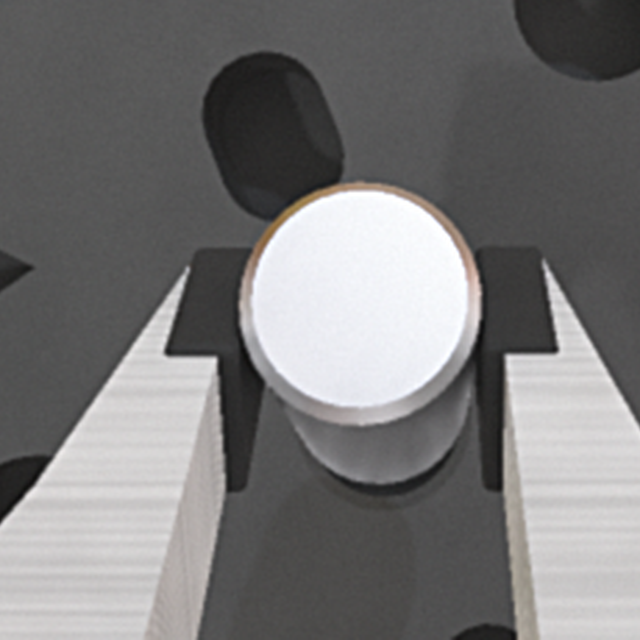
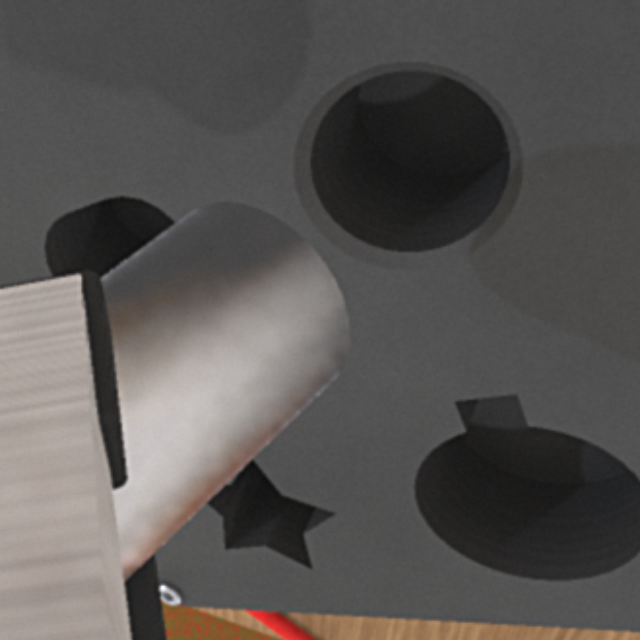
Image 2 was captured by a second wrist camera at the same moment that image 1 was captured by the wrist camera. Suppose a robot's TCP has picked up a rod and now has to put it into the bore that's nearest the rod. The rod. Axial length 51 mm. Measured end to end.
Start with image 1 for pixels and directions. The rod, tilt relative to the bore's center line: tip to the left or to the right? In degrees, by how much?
Right, 1°
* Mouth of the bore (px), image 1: (383, 416)
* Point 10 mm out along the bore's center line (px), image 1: (381, 424)
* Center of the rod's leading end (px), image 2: (260, 297)
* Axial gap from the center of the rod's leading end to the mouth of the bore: 29.7 mm
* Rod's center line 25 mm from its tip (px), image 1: (371, 349)
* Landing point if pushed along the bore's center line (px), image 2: (345, 167)
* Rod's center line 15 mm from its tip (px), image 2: (171, 373)
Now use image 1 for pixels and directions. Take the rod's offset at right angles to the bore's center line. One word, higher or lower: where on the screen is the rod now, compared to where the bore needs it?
higher
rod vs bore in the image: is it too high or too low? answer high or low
high
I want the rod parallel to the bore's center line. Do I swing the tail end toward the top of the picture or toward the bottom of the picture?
Down
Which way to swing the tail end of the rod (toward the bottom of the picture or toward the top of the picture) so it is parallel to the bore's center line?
Down
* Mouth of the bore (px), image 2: (400, 174)
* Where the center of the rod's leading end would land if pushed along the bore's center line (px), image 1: (386, 369)
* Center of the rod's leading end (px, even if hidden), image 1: (380, 389)
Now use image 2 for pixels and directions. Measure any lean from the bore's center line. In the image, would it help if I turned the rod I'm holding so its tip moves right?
No
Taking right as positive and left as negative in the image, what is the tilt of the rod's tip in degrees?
14°
